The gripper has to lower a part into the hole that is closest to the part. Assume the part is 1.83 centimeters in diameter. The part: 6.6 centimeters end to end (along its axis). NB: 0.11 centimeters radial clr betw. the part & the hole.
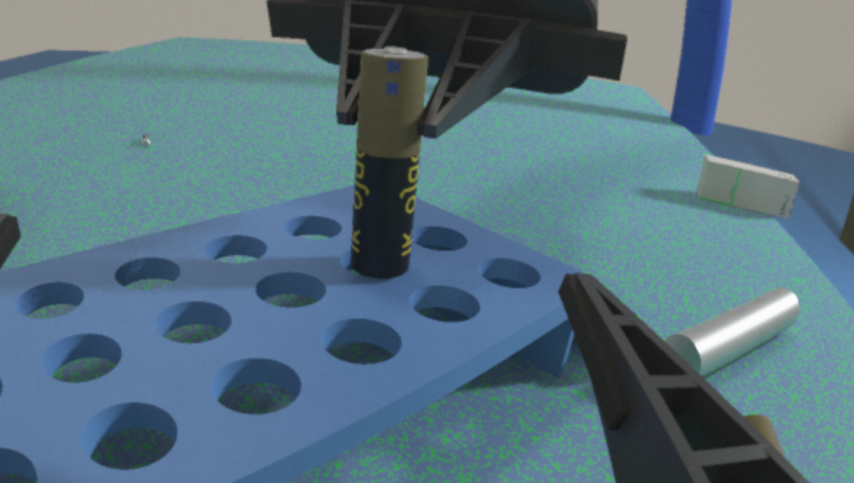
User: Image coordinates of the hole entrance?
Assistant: (372, 261)
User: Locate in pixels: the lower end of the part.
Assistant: (379, 265)
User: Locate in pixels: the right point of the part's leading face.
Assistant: (409, 267)
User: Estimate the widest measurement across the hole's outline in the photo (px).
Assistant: 64
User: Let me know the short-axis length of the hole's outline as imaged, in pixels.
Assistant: 29
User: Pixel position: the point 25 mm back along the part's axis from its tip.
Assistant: (385, 189)
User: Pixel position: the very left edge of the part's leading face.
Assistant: (350, 263)
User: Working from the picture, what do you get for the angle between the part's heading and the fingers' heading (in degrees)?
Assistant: 69
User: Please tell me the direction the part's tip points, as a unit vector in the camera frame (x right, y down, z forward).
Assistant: [-0.06, 0.92, 0.38]
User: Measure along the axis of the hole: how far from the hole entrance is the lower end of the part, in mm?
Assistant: 1 mm
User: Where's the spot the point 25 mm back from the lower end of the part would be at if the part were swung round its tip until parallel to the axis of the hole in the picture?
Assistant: (385, 189)
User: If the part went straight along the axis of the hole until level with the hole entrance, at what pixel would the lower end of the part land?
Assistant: (379, 268)
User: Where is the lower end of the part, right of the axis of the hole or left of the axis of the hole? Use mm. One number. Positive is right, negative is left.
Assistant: 2
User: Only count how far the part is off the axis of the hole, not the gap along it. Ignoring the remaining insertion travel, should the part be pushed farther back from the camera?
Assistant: Yes.
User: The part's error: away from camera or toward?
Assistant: Toward the camera.
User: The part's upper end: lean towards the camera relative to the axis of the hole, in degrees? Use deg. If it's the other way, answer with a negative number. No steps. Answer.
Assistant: 0
